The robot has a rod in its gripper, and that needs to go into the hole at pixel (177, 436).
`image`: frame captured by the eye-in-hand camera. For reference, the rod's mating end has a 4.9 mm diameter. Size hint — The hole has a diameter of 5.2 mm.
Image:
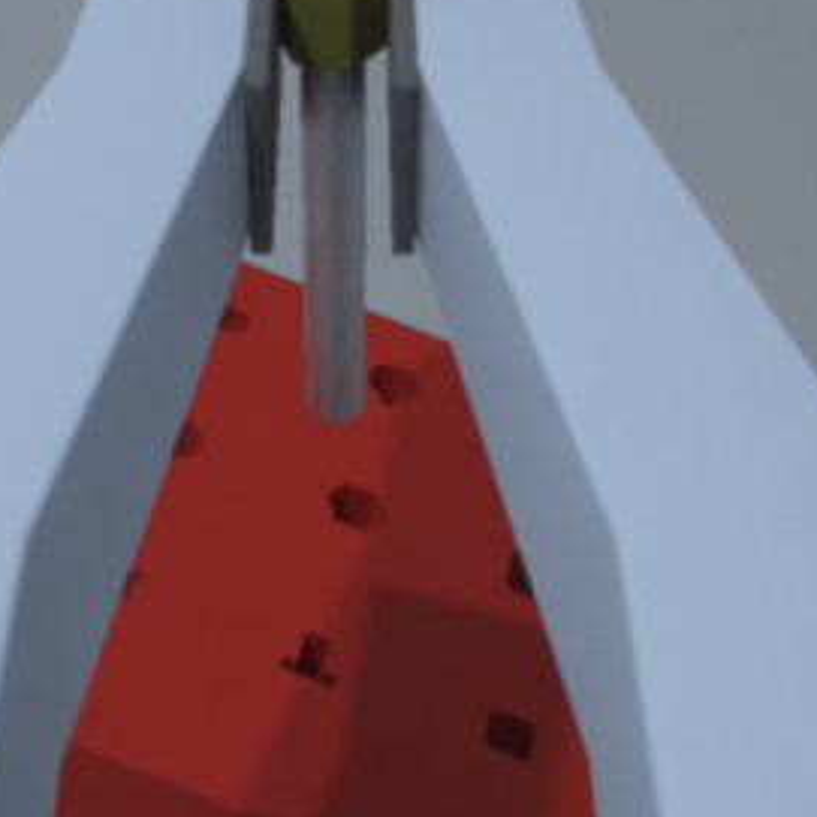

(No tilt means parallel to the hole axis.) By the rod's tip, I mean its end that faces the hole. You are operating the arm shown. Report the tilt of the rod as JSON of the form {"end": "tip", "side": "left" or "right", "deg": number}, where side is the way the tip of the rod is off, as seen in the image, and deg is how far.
{"end": "tip", "side": "right", "deg": 17}
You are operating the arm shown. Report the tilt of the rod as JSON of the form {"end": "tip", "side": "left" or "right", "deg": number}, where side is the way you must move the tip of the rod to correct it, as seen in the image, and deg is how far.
{"end": "tip", "side": "left", "deg": 17}
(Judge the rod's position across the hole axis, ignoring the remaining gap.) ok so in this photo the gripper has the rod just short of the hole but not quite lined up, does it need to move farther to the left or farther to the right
farther to the left
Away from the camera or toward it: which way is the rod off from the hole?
toward
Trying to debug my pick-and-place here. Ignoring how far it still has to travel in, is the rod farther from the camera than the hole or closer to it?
Closer
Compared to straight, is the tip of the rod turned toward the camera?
No
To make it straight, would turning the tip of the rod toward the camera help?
Yes
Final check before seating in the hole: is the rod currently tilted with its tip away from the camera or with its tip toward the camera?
It is tilted with its tip 7° away from the camera.
